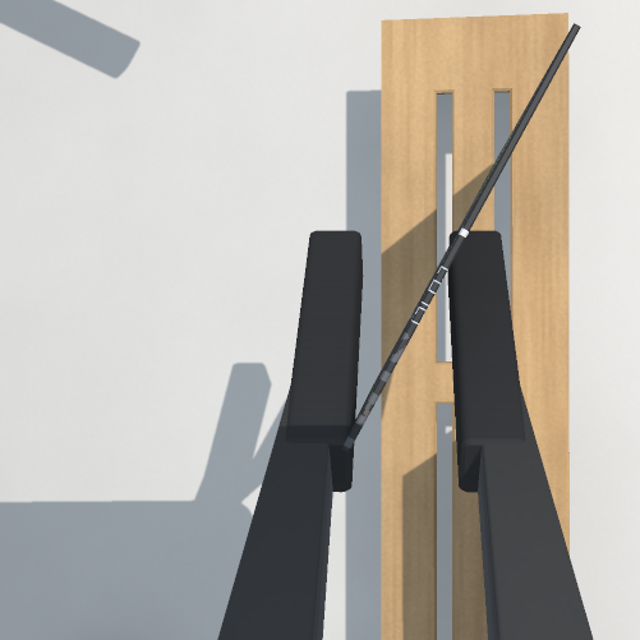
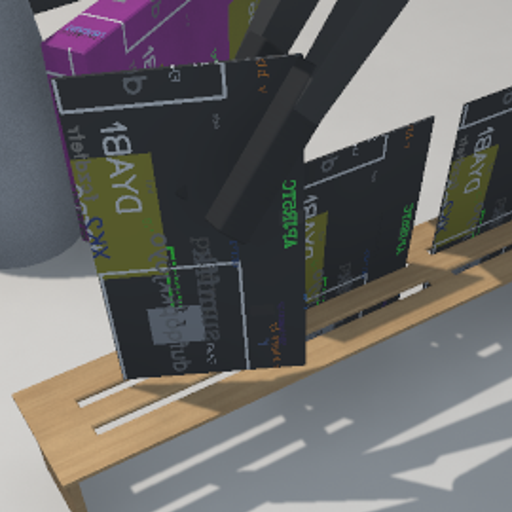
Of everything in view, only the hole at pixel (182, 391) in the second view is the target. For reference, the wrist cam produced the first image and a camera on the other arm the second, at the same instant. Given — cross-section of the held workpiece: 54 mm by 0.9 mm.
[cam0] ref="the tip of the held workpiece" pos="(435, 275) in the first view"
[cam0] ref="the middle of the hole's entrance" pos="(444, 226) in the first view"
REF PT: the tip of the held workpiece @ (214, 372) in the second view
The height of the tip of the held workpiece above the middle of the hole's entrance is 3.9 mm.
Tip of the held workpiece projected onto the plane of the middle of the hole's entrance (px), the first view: (437, 276)
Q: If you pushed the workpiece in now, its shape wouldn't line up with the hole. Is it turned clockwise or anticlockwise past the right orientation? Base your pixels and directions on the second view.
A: It's turned clockwise past it.
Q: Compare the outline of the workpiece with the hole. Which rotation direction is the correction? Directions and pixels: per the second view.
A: Counterclockwise
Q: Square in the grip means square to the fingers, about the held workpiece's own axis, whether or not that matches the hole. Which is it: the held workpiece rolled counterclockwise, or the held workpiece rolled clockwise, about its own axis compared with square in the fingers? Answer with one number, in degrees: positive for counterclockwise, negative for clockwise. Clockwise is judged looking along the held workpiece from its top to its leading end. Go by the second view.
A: -29
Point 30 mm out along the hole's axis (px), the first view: (432, 209)
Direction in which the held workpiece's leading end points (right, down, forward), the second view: [0.08, 0.68, 0.73]
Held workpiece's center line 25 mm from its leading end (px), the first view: (440, 268)
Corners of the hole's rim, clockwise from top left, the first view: (436, 92), (451, 92), (452, 362), (436, 361)
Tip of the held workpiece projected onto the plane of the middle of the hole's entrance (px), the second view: (215, 381)
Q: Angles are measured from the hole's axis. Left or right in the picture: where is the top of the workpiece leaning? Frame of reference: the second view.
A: Left
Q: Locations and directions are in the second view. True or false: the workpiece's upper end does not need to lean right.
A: false
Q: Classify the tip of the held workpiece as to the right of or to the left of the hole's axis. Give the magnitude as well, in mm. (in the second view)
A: Right, 9.9 mm
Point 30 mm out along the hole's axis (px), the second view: (173, 315)
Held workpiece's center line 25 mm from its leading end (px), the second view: (205, 302)
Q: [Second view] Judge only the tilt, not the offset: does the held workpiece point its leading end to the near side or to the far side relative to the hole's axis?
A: Near side
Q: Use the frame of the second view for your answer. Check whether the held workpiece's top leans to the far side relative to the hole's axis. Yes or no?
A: Yes
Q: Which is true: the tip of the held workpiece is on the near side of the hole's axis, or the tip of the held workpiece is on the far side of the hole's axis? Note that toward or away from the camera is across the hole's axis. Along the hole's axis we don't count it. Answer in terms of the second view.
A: Far side
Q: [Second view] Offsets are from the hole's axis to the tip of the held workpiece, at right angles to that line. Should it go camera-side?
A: Yes.
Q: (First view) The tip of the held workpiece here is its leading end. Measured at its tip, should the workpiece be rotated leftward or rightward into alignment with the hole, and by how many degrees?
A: Rightward, 6°
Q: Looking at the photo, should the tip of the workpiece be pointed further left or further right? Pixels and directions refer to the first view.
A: It should be pointed further right.
